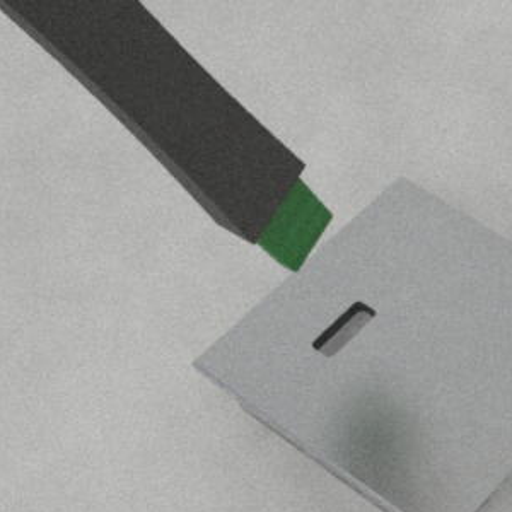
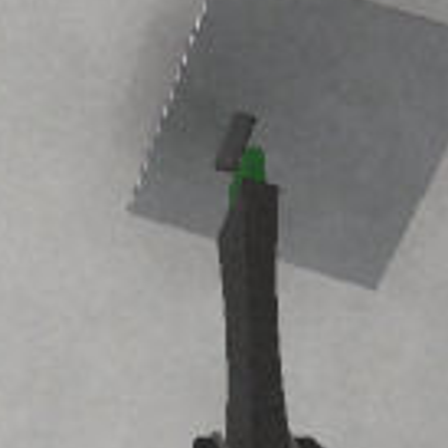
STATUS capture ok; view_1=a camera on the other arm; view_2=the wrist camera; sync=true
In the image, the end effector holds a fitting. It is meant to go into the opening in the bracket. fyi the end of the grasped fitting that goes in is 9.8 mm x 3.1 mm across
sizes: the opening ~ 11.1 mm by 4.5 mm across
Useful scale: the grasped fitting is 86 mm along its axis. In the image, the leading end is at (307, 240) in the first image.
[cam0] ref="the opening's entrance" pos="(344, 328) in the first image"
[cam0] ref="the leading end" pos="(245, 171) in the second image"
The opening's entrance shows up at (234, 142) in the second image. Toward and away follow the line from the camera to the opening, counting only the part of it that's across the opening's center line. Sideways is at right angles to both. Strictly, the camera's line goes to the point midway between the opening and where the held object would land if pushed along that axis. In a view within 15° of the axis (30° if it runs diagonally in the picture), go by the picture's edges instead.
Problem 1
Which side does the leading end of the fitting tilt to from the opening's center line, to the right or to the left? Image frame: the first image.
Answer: Right
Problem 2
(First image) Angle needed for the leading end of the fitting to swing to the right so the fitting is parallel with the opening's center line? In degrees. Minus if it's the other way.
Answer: -14.2
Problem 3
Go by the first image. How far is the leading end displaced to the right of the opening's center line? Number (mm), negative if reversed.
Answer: -0.4
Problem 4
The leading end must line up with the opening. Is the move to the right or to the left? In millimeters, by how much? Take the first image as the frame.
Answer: Right, 0.4 mm
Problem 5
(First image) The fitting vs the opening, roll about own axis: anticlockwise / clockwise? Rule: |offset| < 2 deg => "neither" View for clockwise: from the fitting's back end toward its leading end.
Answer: Anticlockwise
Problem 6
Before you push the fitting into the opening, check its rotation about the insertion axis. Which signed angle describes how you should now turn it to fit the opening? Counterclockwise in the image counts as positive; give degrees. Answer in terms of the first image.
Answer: -3.9°
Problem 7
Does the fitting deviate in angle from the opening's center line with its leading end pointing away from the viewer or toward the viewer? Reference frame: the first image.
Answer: Away
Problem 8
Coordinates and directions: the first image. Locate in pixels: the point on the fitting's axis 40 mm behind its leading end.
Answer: (132, 65)
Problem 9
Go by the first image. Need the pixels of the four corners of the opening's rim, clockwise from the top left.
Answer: (308, 345), (357, 299), (378, 312), (329, 359)
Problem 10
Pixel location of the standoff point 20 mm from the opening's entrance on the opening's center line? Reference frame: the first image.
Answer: (310, 242)
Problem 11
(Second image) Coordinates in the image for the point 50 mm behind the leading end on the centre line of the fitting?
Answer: (252, 354)
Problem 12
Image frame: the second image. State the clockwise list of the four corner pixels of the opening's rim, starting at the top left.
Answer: (235, 110), (257, 117), (234, 174), (212, 167)
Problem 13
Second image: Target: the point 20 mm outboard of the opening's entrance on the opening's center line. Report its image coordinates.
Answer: (245, 166)
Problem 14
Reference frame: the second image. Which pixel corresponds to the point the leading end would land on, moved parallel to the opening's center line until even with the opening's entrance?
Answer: (234, 145)
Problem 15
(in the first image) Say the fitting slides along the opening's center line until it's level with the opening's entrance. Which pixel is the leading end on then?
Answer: (342, 331)
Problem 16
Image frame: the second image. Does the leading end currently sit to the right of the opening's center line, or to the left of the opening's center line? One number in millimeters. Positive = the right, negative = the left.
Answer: 0.0
